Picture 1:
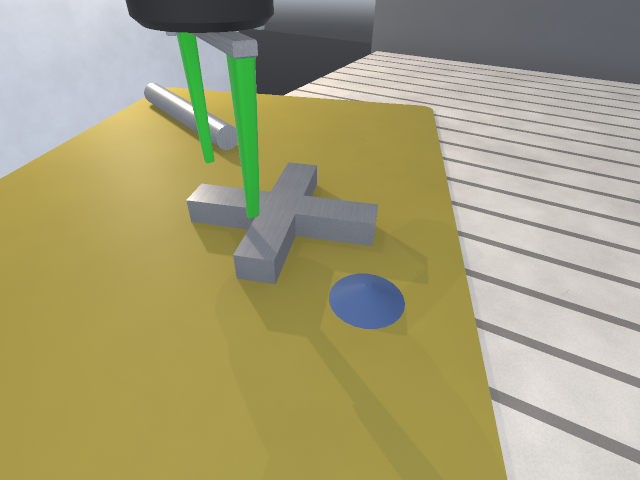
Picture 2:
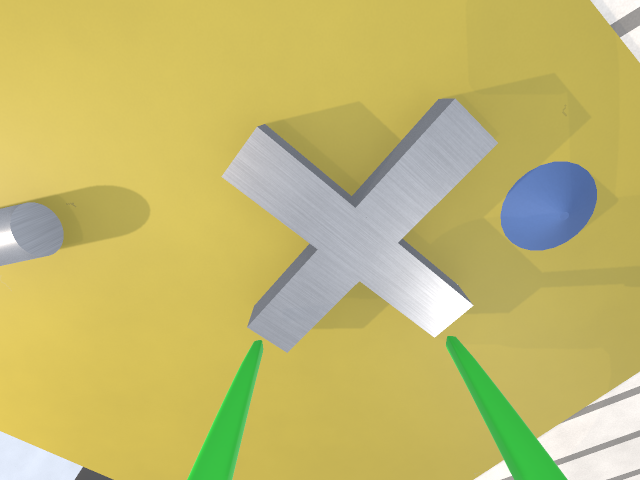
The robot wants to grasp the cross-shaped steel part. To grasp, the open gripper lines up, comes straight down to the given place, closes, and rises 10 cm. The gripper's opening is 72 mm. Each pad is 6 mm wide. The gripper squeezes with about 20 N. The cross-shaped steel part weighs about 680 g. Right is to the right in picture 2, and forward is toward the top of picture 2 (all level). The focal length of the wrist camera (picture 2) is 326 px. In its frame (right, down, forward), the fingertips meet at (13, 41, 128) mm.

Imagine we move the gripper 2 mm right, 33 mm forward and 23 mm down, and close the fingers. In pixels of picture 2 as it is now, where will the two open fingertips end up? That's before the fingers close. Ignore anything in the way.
(271, 245) and (443, 240)

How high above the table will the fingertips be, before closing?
13 mm

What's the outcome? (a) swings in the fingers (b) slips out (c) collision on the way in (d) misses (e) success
e

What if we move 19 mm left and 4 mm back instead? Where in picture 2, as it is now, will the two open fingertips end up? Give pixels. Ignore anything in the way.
(216, 353) and (397, 349)

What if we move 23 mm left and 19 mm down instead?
(218, 315) and (378, 311)

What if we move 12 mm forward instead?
(260, 319) and (451, 314)

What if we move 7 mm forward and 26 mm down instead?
(271, 294) and (428, 290)

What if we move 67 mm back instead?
(272, 457) and (424, 455)

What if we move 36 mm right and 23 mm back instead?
(351, 389) and (523, 385)
